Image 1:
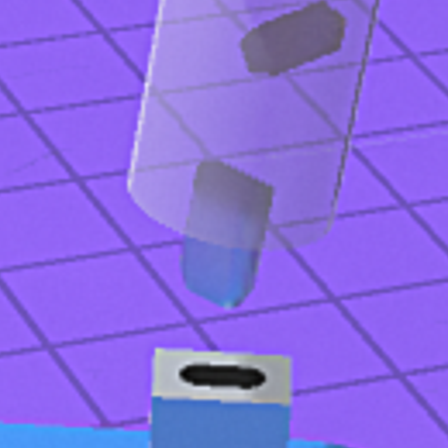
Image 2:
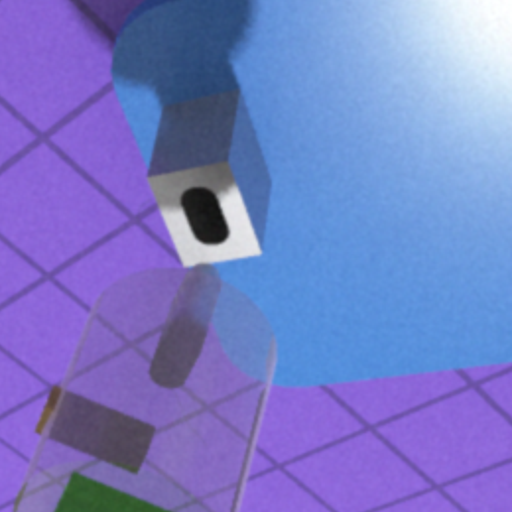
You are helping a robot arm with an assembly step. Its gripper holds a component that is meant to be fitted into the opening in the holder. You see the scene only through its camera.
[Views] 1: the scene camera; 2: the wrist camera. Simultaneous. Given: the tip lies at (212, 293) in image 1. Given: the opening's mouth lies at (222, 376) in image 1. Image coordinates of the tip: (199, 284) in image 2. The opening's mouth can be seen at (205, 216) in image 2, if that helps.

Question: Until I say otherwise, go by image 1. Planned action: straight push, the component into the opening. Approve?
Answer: Not yet. Tilt the component's tail end 6° left and 3° to the near side, pivoting on its tip. Twist it 38° counterclockwise, as seen from its tail end. Move the component 2.0 mm right. Then push it straight in.

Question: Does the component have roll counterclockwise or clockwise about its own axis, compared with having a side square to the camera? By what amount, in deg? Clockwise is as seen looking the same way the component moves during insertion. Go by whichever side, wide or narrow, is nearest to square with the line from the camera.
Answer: clockwise, 33°
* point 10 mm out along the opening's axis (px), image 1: (227, 309)
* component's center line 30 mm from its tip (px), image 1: (254, 80)
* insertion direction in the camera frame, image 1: [-0.06, 0.79, 0.61]
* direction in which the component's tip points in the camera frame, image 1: [-0.17, 0.81, 0.56]
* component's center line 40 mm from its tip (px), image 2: (134, 486)
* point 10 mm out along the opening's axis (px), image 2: (196, 263)
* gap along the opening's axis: 12.2 mm
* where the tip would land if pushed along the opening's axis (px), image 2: (209, 226)
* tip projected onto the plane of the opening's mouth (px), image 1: (207, 375)
